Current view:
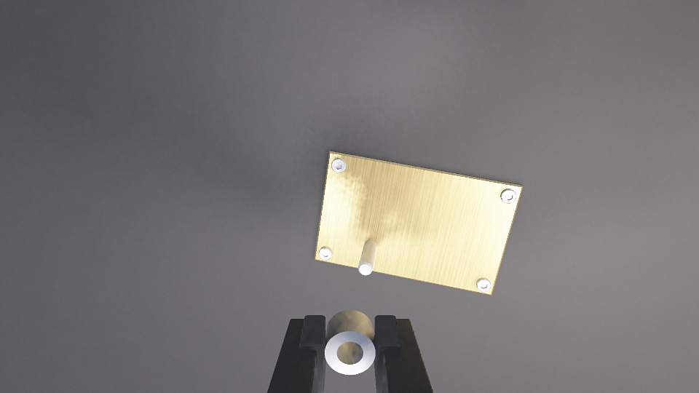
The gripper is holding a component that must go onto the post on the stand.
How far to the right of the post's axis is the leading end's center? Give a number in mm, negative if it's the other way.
-0.6
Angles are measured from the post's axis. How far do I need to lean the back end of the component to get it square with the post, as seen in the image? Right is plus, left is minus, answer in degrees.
-7.4°
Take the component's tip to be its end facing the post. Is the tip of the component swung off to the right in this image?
No.
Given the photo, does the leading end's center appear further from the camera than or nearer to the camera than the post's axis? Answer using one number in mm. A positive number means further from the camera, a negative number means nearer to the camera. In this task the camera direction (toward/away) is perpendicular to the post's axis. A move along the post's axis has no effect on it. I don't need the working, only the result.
0.4
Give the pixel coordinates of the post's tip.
(365, 269)
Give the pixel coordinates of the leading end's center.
(350, 330)
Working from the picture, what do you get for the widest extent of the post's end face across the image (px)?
11 px
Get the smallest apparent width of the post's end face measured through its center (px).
10 px
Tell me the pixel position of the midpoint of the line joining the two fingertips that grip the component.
(350, 339)
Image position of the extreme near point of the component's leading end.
(354, 309)
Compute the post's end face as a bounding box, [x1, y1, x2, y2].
[359, 264, 370, 274]
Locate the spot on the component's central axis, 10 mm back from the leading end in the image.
(350, 349)
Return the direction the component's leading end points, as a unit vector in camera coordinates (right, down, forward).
[0.00, -0.28, 0.96]
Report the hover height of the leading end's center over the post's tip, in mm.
43.7 mm
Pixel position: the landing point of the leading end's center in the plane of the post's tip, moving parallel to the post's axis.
(363, 269)
